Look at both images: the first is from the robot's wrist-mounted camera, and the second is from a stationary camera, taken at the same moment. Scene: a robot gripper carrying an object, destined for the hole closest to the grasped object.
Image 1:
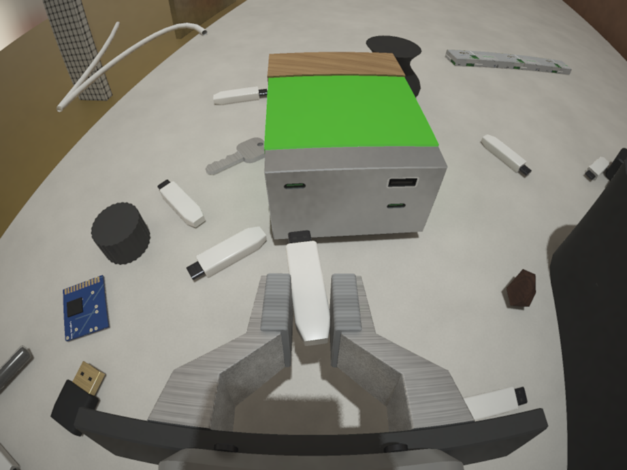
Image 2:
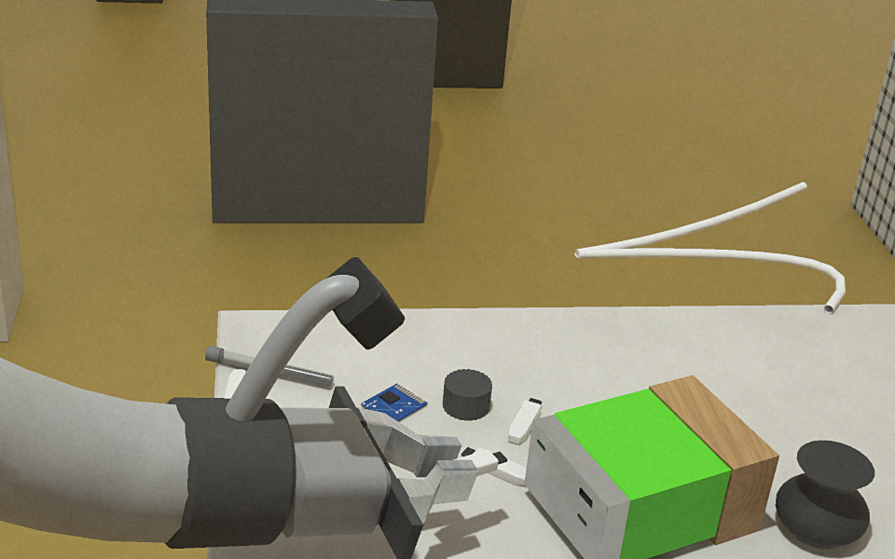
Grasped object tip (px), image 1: [298, 232]
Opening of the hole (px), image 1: [294, 186]
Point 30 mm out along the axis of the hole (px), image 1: [297, 246]
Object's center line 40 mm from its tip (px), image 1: [314, 333]
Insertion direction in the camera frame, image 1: [-0.07, -0.80, 0.60]
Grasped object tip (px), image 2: [503, 456]
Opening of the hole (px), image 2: [541, 445]
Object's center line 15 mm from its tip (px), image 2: [479, 463]
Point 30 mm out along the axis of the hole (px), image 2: [492, 458]
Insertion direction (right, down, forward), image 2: [0.89, -0.18, 0.42]
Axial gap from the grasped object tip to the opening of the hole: 23.8 mm
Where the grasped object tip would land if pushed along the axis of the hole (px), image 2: [541, 446]
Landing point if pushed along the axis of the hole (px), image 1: [296, 186]

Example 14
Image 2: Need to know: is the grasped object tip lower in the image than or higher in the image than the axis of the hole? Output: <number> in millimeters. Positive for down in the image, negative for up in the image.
0.5

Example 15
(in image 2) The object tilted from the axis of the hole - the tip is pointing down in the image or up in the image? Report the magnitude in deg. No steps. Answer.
Up, 1°

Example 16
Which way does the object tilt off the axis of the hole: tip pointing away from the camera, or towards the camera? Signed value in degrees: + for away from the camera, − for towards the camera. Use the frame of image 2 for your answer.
5

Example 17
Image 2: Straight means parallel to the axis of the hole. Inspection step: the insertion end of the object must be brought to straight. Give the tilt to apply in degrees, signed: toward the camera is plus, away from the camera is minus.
5°

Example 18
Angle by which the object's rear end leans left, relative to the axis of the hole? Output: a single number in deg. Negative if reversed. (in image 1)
-4

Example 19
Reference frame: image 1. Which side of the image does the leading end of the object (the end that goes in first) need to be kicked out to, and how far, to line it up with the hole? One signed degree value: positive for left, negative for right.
-4°
